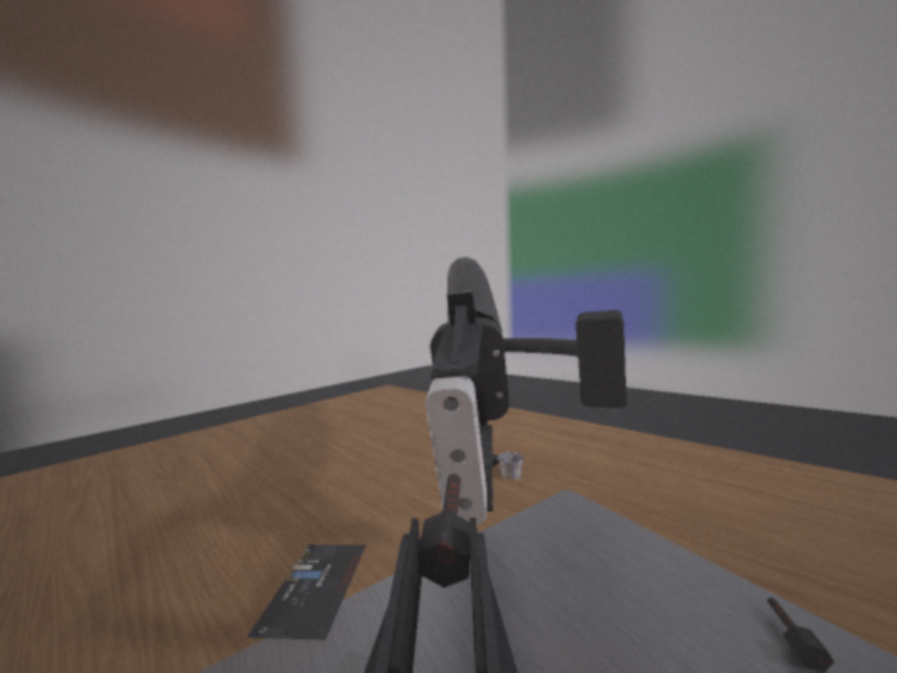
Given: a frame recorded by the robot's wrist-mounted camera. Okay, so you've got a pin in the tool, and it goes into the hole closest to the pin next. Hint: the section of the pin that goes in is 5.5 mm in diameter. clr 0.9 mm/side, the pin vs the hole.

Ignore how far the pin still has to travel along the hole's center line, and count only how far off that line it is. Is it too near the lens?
Yes
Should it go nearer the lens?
No
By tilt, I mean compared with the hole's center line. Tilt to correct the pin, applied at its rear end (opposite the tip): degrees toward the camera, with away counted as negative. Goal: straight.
-2°
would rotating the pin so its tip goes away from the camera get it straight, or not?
no
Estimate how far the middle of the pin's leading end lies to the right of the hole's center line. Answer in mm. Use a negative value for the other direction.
-1
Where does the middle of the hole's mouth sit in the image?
(458, 456)
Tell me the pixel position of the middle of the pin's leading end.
(454, 478)
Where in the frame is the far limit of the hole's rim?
(457, 463)
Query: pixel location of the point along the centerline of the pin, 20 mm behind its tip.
(449, 517)
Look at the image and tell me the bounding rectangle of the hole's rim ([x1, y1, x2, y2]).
[450, 449, 465, 463]
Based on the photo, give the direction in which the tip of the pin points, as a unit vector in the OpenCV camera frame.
[0.11, -0.23, 0.97]
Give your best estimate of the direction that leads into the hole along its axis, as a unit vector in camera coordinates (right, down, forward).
[0.11, -0.27, 0.96]
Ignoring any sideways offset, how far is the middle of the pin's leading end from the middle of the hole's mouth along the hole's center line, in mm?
19 mm
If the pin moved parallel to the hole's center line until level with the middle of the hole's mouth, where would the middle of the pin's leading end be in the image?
(457, 449)
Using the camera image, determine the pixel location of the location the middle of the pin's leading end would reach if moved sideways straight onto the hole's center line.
(454, 486)
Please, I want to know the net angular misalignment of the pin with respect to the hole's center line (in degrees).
2°
